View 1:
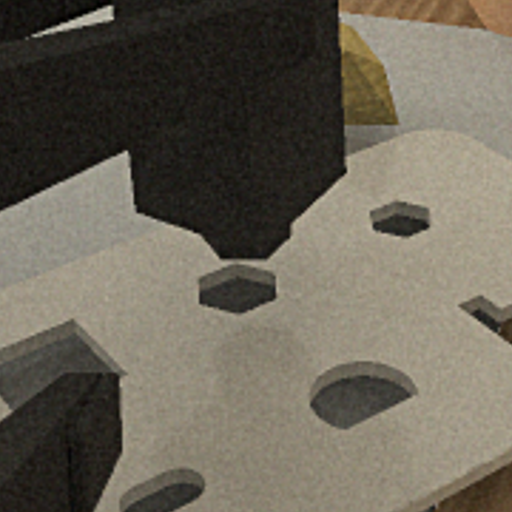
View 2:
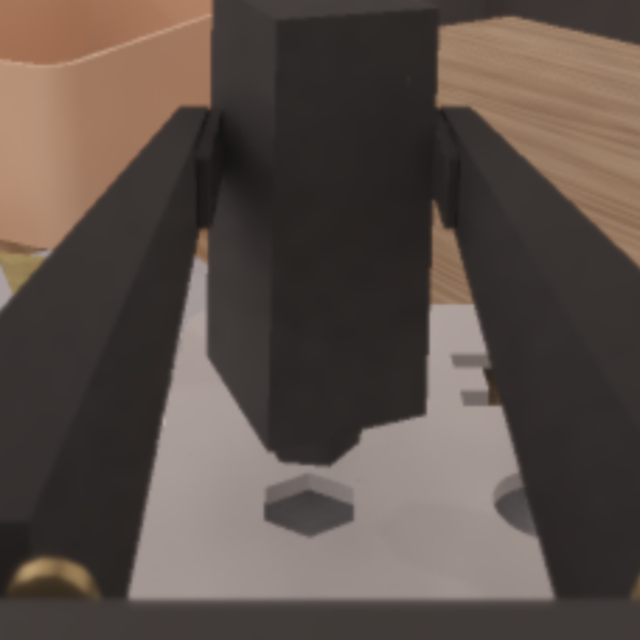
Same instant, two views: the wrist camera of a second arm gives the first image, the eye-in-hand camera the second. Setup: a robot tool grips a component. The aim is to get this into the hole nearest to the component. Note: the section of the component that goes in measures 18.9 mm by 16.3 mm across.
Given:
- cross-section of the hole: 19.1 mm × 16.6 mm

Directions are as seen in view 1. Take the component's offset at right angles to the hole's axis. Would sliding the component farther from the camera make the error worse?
Yes
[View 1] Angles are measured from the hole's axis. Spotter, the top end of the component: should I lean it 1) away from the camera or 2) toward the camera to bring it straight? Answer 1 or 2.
1
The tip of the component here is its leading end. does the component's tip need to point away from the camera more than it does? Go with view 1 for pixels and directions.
no
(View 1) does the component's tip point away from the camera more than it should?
yes
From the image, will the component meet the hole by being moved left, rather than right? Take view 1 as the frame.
Yes
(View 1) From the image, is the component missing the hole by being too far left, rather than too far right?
No
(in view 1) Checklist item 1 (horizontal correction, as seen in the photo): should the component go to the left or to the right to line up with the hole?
Left
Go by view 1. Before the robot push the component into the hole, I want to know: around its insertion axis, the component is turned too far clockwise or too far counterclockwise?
Too far counterclockwise
